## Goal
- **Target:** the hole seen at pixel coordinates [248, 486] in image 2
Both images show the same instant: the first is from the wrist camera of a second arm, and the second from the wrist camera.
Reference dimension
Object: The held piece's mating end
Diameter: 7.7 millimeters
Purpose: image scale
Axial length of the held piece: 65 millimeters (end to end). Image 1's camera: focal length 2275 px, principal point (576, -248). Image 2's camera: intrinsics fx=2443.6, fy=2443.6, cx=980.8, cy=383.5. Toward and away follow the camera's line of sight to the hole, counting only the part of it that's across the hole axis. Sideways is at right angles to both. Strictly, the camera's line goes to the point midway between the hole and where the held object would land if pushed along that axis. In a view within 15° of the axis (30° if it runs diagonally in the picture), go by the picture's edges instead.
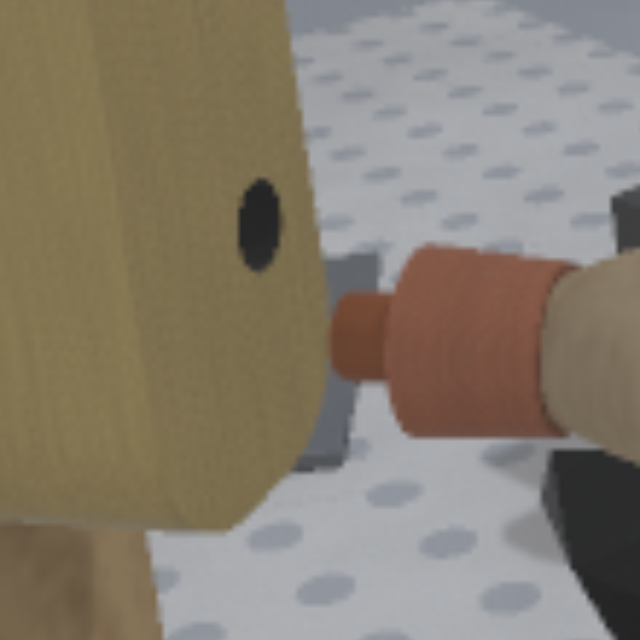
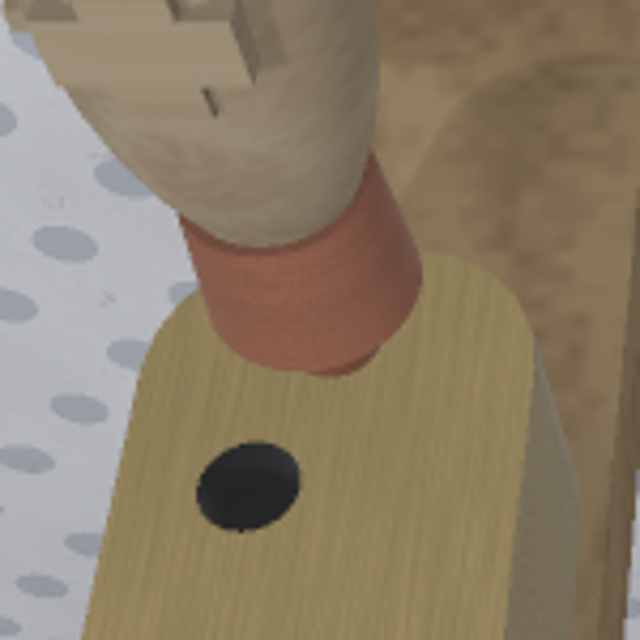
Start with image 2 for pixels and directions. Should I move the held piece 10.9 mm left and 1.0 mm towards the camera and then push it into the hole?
Yes. It's already straight, so go ahead.
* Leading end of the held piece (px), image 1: (348, 335)
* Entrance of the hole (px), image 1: (259, 225)
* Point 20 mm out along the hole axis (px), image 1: (463, 227)
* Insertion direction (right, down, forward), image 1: [-0.94, 0.06, 0.34]
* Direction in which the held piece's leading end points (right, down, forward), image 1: [-0.94, 0.03, 0.35]
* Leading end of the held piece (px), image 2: (335, 339)
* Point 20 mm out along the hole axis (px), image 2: (176, 350)
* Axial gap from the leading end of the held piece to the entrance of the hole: 12.0 mm
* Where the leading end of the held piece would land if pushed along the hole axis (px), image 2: (370, 420)
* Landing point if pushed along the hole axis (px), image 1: (223, 331)

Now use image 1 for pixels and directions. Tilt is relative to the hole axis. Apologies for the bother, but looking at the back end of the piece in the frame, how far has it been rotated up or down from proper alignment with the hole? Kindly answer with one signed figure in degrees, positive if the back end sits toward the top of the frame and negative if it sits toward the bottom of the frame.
-2°
